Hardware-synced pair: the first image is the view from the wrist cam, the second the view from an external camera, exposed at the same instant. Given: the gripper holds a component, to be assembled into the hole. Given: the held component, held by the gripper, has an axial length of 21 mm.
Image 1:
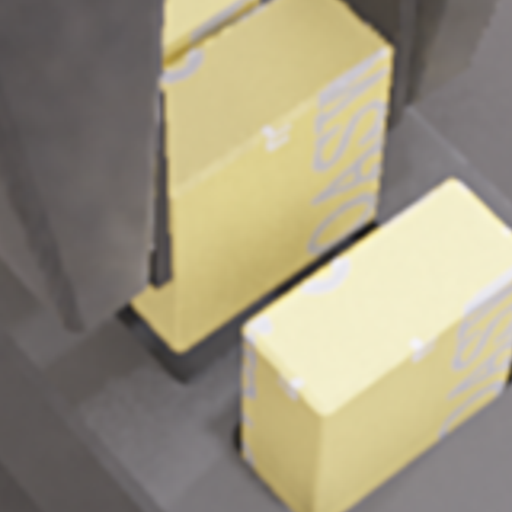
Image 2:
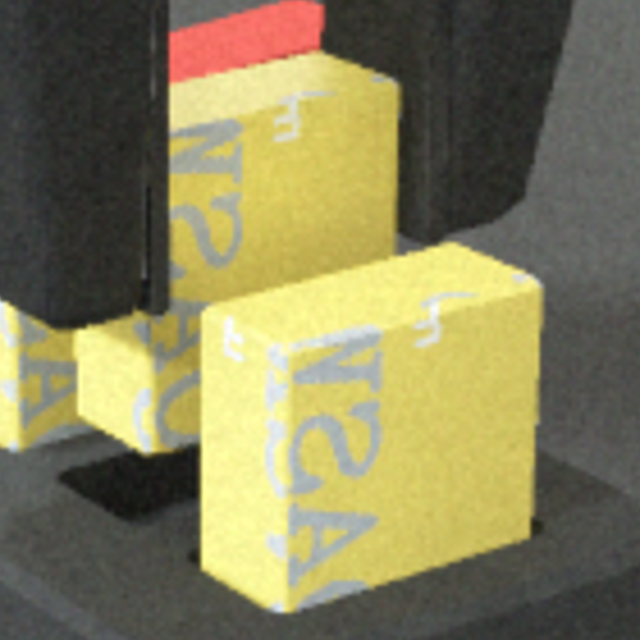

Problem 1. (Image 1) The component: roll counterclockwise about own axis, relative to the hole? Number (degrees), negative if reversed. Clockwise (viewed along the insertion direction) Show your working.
Across its lower end, its midline runs from [147, 313] to [335, 182]
Matched to the hole, that would run from [147, 313] to [335, 182]
So it's rolled about 0°
=> 0
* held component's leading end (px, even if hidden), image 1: [243, 247]
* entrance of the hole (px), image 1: [250, 270]
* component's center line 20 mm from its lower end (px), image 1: [244, 85]
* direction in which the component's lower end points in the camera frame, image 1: [-0.01, 0.49, 0.87]
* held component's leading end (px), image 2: [234, 404]
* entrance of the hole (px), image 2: [225, 463]
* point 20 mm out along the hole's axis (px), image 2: [226, 163]
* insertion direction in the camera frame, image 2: [0.05, 0.90, 0.42]
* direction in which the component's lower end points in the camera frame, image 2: [0.05, 0.90, 0.43]
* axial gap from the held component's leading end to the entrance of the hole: 3.9 mm
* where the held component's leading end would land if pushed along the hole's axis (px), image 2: [234, 461]
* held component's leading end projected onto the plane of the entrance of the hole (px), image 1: [242, 274]

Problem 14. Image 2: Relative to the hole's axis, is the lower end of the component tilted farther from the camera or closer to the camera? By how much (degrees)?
0°
